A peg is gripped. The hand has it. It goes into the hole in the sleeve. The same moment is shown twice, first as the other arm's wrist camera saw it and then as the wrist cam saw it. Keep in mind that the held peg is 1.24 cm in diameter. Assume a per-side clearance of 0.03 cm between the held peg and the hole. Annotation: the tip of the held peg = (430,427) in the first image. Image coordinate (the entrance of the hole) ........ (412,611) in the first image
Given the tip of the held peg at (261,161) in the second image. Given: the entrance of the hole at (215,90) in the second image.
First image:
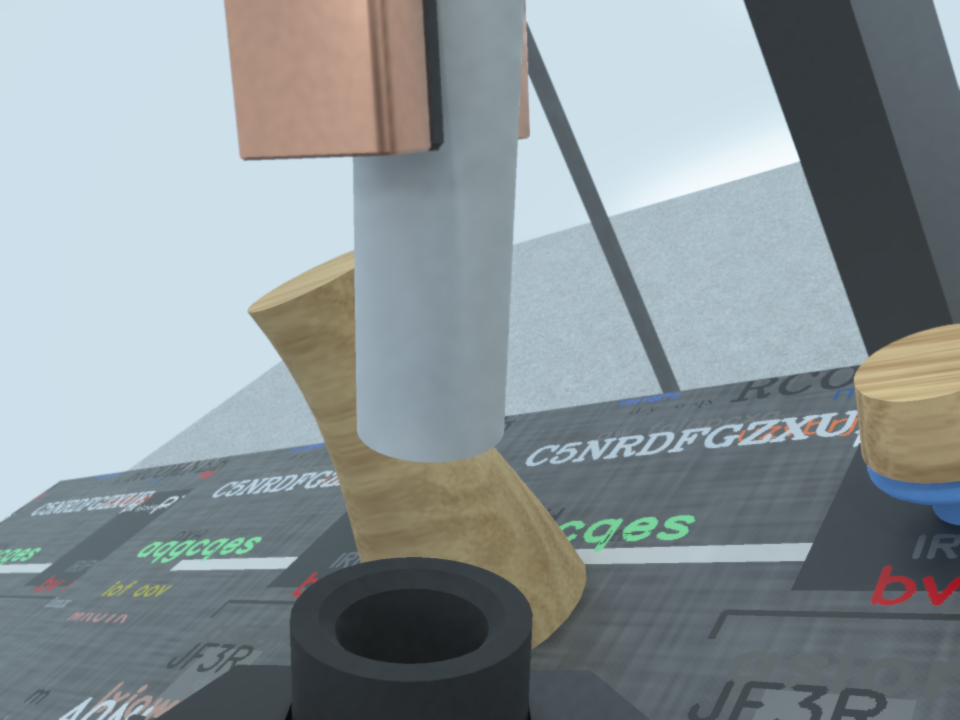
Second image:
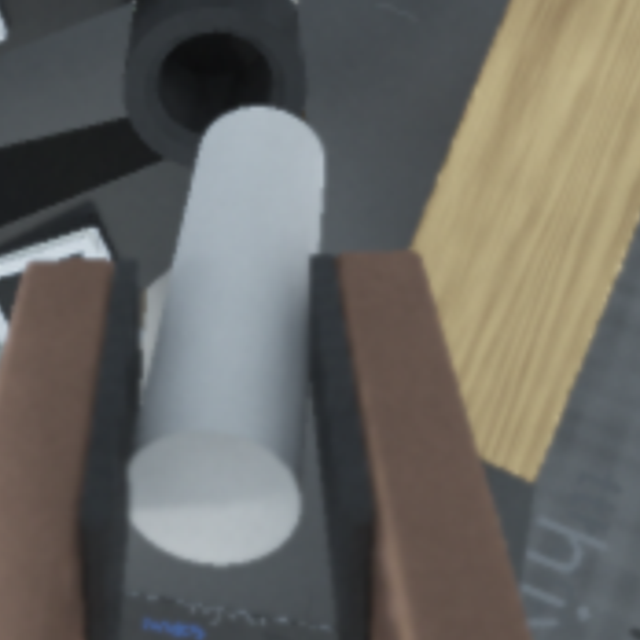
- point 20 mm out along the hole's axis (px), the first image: (415,383)
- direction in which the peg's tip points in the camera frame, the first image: [-0.03, 0.92, 0.38]
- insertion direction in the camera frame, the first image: [-0.03, 0.97, 0.26]
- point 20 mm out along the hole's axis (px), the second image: (214,194)
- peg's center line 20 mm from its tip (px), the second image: (240,299)
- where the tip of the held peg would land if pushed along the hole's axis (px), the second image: (257,87)
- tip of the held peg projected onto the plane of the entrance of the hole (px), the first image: (428,586)
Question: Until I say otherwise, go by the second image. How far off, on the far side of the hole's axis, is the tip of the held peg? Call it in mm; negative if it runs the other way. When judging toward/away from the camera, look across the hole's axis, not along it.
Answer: 0
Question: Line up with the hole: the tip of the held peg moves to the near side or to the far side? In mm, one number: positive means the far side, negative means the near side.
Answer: 0
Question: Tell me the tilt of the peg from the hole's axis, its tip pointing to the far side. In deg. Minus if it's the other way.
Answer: -2
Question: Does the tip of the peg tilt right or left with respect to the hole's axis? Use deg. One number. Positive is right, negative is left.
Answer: 7
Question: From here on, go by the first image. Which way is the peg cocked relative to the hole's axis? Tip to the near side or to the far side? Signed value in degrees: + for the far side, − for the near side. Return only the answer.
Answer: 7
